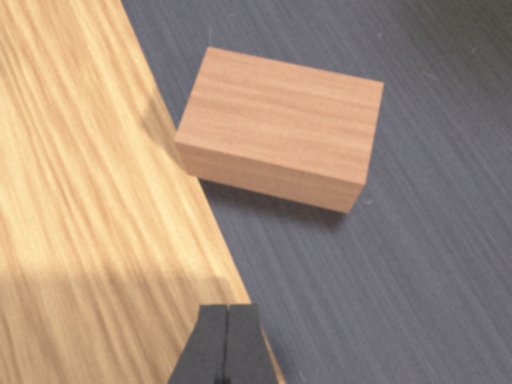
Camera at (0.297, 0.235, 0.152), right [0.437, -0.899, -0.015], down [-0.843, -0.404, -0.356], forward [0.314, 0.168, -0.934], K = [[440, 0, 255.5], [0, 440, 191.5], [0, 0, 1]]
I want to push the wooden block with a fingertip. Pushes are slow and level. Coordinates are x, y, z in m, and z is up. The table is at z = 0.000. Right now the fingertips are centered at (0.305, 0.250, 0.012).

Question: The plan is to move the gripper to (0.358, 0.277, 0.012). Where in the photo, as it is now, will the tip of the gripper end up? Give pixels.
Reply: (229, 139)

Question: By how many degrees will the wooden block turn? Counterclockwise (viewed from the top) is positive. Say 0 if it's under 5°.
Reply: -21

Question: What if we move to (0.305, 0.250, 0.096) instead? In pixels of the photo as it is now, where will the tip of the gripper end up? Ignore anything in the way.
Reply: (183, 247)

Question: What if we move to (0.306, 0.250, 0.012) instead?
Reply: (231, 309)
